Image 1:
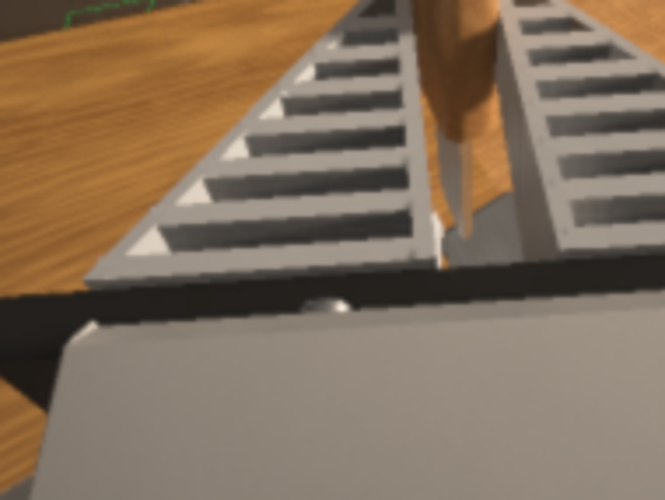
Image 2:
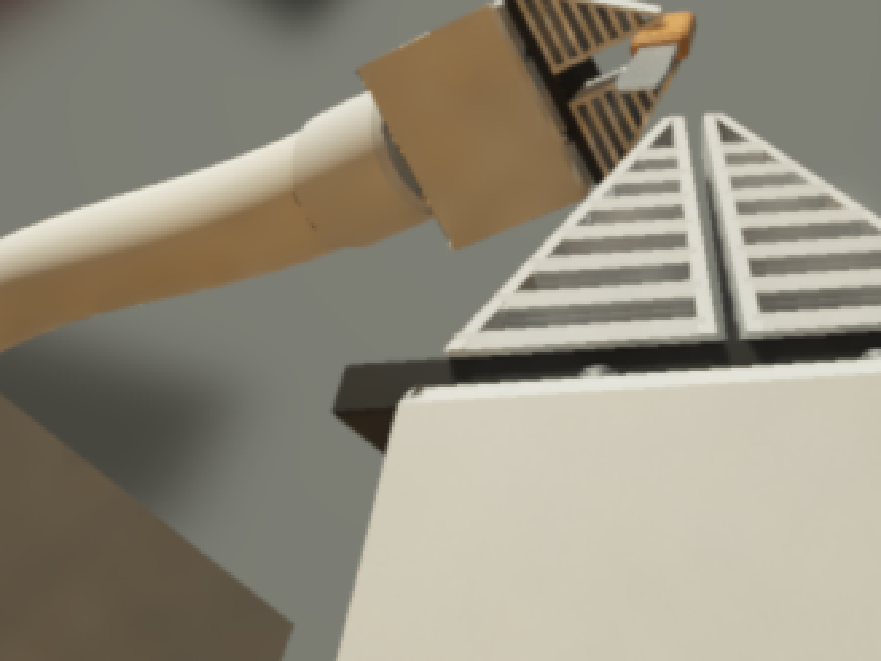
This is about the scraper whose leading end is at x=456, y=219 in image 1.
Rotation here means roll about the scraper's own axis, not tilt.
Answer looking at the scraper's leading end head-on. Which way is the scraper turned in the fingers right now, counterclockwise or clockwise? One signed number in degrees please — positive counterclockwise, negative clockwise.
-17
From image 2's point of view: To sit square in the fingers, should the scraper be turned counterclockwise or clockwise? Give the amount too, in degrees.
17 degrees counterclockwise
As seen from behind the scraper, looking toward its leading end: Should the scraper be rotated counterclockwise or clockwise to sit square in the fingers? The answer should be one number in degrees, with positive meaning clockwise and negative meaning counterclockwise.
17
